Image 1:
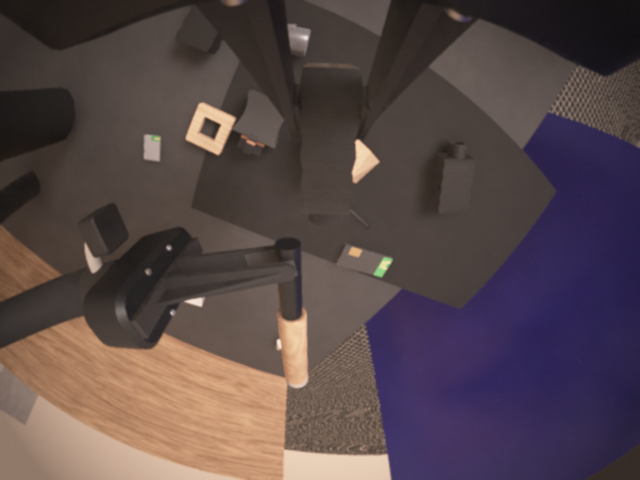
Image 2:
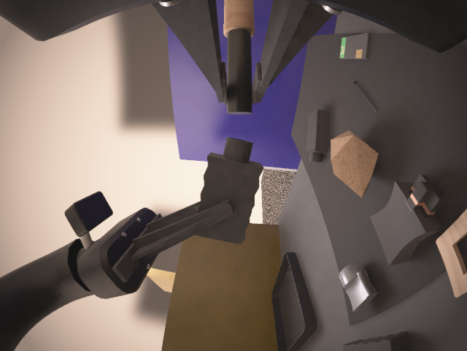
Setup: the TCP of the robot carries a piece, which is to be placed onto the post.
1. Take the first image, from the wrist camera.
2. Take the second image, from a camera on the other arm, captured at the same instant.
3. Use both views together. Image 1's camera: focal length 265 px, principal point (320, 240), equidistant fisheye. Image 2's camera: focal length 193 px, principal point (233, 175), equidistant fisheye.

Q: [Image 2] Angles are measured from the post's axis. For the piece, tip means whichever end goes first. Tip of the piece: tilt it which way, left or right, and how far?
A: 12° to the left
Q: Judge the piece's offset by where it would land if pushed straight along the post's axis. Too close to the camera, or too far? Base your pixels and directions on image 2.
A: Too far.
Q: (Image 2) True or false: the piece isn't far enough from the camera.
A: False
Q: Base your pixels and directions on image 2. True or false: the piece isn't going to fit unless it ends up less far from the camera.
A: True
